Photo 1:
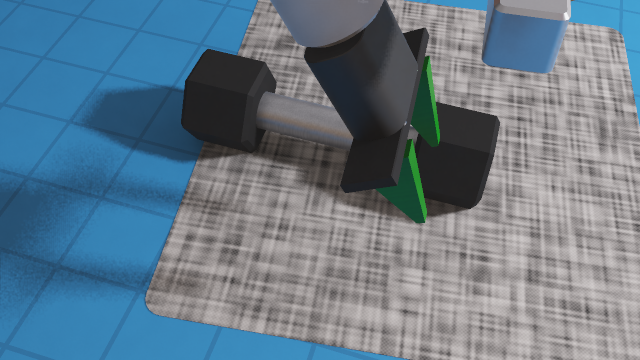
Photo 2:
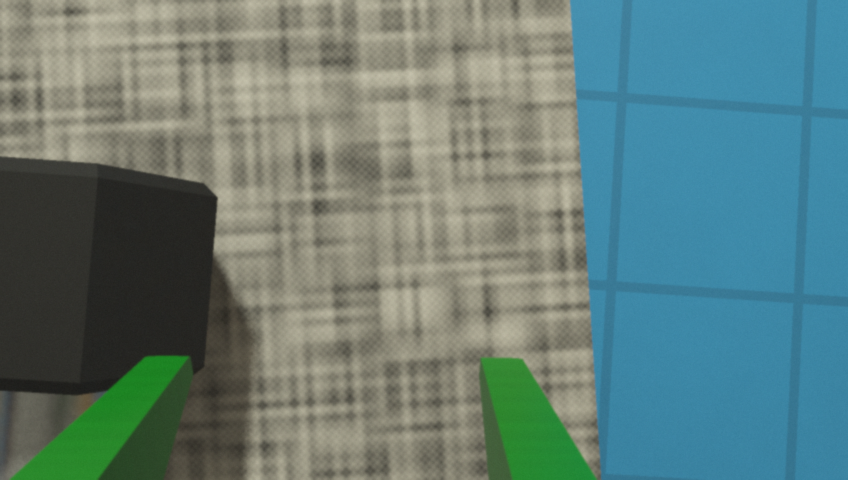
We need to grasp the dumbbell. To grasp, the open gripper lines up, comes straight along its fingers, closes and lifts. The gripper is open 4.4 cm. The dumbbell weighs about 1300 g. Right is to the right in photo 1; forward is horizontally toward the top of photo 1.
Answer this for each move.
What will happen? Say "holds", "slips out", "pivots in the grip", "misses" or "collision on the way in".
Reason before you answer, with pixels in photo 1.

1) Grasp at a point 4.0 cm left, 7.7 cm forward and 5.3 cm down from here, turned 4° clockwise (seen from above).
Open fingertips: (329, 160) and (349, 111)
Their height above the table: 2.3 cm
Way in: clear.
The fingers overlap it by 1.9 cm from their tips.
Width at the pads: 2.3 cm
Once gripped, the pads press on it head-on.
Weight: about 1300 g
Center of mass: (337, 128)
The pads can hold that.
Answer: holds
